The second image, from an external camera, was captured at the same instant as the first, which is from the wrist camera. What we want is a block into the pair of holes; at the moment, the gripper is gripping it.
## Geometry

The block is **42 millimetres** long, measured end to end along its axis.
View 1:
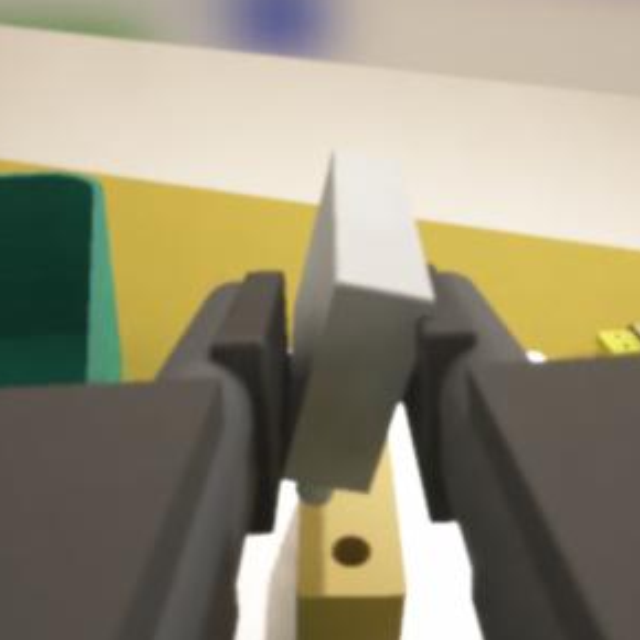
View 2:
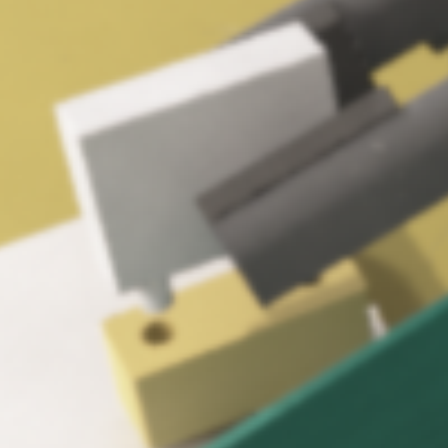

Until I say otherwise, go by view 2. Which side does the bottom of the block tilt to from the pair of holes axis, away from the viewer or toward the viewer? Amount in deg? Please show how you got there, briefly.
Bottom at (235, 278)
30 mm back along its center line: (203, 137)
If it were straight, that would be at (211, 156)
The difference has a component of 22.3 px away from the viewer
At about 3.83 px/mm, that's 22.3 / 3.83 = 5.8 mm
Its top leans asin(5.8 / 30) = 11° that way, so its bottom points toward the viewer
Answer: toward, 11°
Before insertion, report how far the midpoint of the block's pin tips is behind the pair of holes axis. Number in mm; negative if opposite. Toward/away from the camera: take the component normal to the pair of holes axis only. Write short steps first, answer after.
View 2: bottom at (235, 278), pair of holes at (233, 303)
View 1: bottom at (313, 428), pair of holes at (348, 485)
Let g be the gap along the axis, d the offset away from view 2's camera, and s the offset to the right in view 2
s ≈ 1.4 mm
In view 2 it looks 4.5 mm out along the axis: 0.71 g + 0.7 d = 4.5
In view 1 it looks -6.5 mm across the axis (right is positive): 0.98 d - 0.18 s = -6.5
Solving: g = 12.6 mm, d = -6.4 mm
Answer: -6.4
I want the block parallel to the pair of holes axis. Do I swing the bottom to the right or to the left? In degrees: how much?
left, 1°
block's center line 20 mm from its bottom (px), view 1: (340, 334)
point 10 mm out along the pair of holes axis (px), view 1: (350, 441)
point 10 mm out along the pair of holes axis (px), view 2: (225, 265)
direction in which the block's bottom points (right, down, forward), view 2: [0.14, 0.78, 0.61]
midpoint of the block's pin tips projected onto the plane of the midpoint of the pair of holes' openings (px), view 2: (245, 326)
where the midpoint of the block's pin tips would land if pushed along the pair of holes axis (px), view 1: (312, 484)
